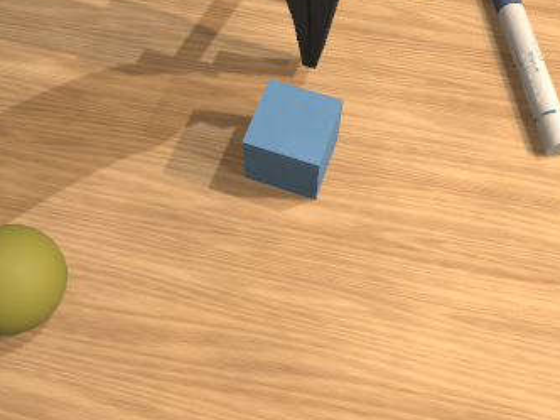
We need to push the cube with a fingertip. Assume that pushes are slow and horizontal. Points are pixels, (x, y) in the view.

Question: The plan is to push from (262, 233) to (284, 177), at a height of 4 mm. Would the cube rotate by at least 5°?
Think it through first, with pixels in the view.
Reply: In the view, it goes mostly up.
The center of mass is at (293, 140). Projected to the push's height, it's at (292, 154).
The push's line passes through the center of mass.
Pushing up, through the center of mass, slides it with almost no turn.
Answer: No.
